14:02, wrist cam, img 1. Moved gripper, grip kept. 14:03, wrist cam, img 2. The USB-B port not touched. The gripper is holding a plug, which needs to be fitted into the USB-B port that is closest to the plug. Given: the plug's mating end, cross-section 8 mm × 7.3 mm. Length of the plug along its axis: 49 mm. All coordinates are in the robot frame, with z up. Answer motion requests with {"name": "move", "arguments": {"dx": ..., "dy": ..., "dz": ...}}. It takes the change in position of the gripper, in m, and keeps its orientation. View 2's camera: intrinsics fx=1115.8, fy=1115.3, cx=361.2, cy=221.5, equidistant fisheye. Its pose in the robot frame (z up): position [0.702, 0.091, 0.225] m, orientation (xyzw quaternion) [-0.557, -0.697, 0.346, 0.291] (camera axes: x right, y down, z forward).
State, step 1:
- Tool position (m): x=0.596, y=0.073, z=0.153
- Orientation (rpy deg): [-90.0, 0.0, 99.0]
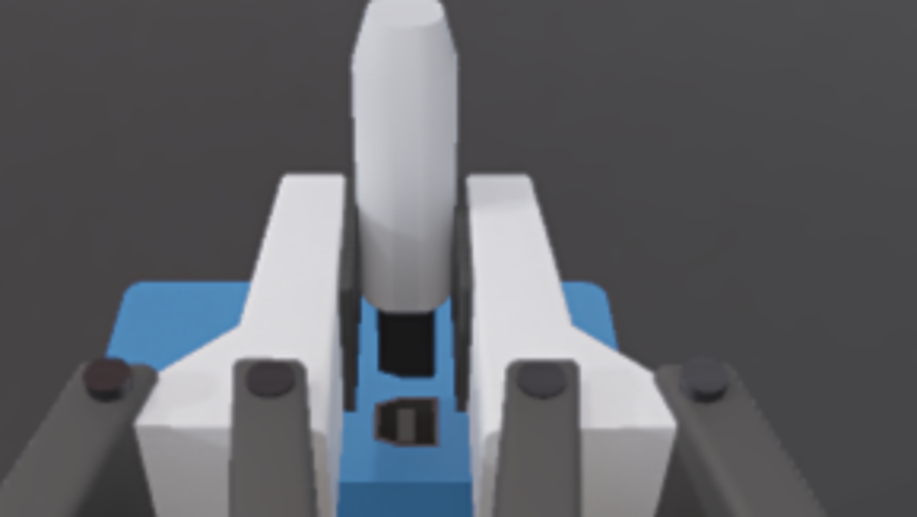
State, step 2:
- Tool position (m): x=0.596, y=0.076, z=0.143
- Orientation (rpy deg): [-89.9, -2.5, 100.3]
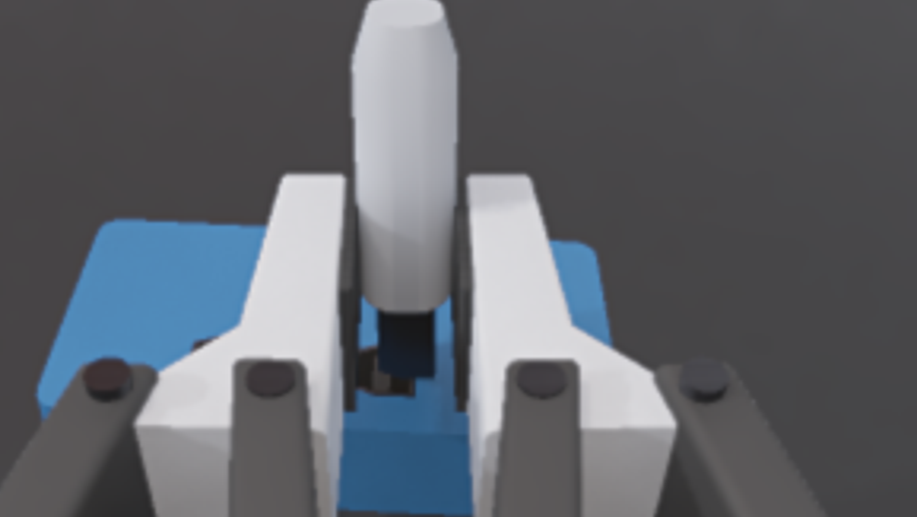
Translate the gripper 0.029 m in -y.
{"name": "move", "arguments": {"dx": 0.000, "dy": -0.029, "dz": 0.000}}

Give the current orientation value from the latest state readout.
[-89.9, -2.5, 100.3]
